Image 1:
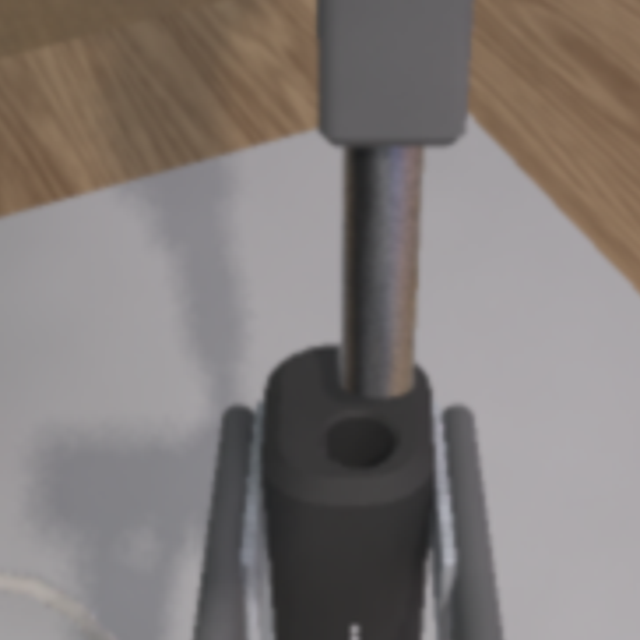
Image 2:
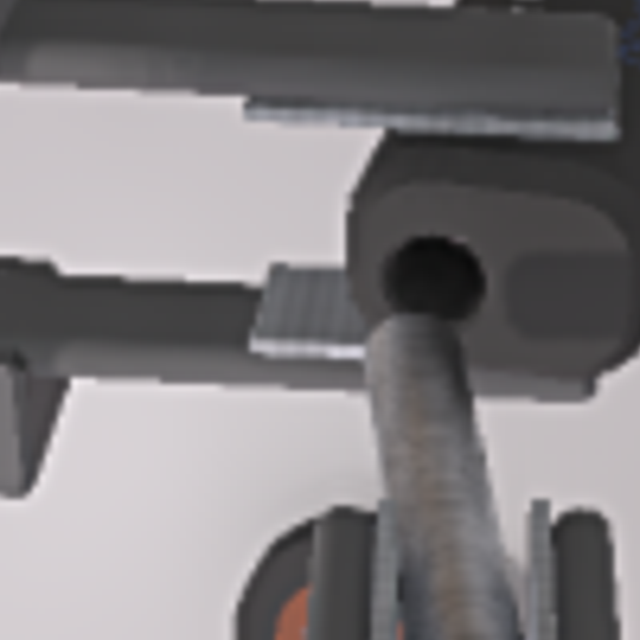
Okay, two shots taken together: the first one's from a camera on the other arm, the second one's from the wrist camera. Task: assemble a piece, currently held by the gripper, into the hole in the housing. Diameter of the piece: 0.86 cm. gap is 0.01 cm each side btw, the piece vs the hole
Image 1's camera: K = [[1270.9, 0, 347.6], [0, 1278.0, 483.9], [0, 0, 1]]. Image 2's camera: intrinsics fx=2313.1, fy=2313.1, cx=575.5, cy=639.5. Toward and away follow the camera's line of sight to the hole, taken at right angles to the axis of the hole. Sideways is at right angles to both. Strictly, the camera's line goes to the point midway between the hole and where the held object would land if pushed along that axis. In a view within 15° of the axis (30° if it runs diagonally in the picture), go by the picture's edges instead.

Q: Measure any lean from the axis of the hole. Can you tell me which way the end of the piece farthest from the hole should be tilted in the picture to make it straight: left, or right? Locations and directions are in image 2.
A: Left
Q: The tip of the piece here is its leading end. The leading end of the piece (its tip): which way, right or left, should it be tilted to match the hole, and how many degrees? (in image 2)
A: Right, 17°
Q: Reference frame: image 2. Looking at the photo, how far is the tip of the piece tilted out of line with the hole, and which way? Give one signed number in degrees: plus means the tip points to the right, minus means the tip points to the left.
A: -17°
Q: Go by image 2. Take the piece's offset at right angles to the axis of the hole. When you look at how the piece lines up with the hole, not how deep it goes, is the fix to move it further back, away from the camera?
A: No
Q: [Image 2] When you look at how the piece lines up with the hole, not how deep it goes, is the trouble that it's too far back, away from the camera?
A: Yes
